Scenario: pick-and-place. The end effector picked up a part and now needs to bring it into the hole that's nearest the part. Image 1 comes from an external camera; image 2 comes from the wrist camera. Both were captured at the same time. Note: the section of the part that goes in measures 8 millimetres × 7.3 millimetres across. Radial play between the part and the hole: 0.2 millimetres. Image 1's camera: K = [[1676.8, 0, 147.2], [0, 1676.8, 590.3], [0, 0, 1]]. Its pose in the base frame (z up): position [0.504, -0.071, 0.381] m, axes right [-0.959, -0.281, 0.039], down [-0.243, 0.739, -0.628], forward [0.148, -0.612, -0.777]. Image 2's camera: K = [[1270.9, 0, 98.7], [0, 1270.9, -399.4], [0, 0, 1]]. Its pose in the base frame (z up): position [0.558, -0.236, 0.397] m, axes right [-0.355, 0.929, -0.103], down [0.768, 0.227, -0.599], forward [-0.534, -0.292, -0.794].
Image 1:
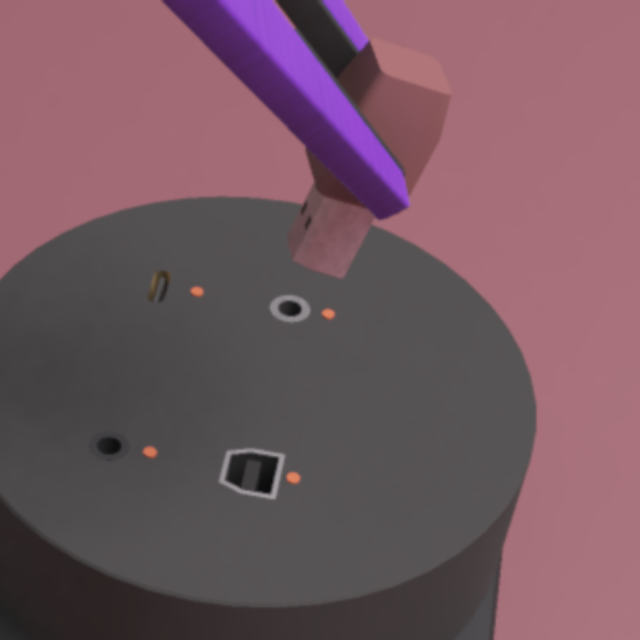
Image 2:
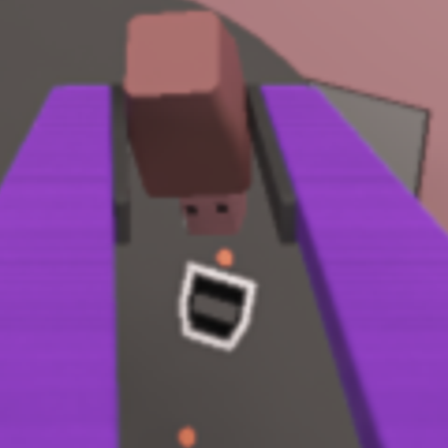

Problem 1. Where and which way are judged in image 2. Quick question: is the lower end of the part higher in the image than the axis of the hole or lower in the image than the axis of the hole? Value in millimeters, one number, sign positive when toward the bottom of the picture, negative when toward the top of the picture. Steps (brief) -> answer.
Tip at [214, 206], hole at [214, 307]
Gap along the axis ≈ 44.4 mm
Pushed straight in, it lands at [223, 273]
Its miss has a component of 34.1 px toward the top of the picture
Scale that way ≈ 7.71 px/mm
Offset = 34.1 / 7.71 = 4.4 mm
=> -4.4
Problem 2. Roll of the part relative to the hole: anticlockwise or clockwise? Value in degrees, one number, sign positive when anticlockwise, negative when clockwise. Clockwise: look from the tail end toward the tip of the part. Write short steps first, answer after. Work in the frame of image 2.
Across its tip, its midline runs from [180, 208] to [247, 204]
Matched to the hole, that would run from [182, 199] to [246, 213]
So it's rolled about 16° anticlockwise
=> 16
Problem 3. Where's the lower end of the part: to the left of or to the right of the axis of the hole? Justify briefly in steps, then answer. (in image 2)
Tip at [214, 206], hole at [214, 307]
Gap along the axis ≈ 44.4 mm
Pushed straight in, it lands at [223, 273]
Its miss has a component of 10.2 px to the right
Scale that way ≈ 6.86 px/mm
Offset = 10.2 / 6.86 = 1.5 mm
=> Right
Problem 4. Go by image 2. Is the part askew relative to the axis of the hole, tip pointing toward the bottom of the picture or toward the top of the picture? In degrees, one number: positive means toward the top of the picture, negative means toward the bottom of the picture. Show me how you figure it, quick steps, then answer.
Tip at [214, 206]
20 mm back along its center line: [187, 105]
If it were straight, that would be at [208, 165]
The difference has a component of 62.5 px toward the top of the picture
At about 9.67 px/mm, that's 62.5 / 9.67 = 6.5 mm
Its tail end leans asin(6.5 / 20) = 19° that way, so its tip points toward the bottom of the picture
=> -19
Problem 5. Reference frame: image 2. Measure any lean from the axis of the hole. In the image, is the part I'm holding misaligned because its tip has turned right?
Yes
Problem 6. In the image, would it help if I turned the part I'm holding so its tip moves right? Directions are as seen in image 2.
No
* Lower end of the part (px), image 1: [313, 256]
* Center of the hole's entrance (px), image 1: [251, 471]
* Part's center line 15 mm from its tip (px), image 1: [360, 164]
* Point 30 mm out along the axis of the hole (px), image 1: [269, 329]
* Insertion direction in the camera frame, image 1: [-0.04, 0.63, 0.78]
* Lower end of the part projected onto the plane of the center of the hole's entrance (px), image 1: [280, 477]
